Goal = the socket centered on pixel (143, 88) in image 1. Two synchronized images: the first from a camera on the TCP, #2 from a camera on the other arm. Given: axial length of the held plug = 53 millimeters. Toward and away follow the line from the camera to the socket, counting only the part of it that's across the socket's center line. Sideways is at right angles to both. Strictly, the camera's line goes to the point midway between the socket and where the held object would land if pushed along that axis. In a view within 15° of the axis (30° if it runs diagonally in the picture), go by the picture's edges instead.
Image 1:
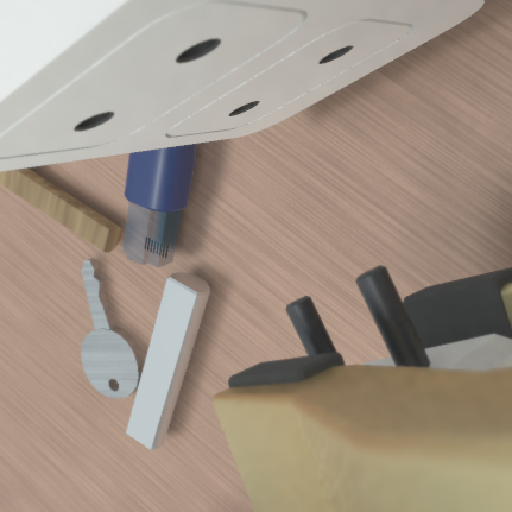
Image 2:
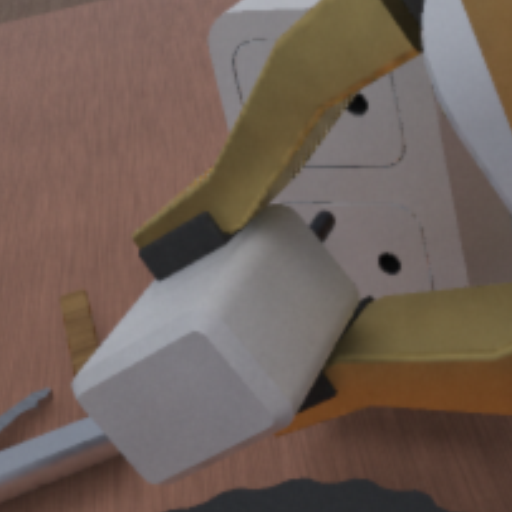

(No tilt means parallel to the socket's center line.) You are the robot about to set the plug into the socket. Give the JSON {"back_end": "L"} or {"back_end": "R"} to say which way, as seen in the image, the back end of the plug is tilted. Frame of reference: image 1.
{"back_end": "R"}
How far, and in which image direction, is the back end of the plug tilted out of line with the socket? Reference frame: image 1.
5° to the right
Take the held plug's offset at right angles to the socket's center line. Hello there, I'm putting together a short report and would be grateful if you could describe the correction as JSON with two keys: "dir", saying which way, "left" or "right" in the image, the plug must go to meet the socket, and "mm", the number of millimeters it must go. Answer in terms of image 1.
{"dir": "left", "mm": 13.6}
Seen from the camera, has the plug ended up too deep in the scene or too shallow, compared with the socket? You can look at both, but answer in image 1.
Too deep
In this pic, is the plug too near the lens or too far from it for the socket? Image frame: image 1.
Too far
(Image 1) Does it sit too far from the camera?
Yes.
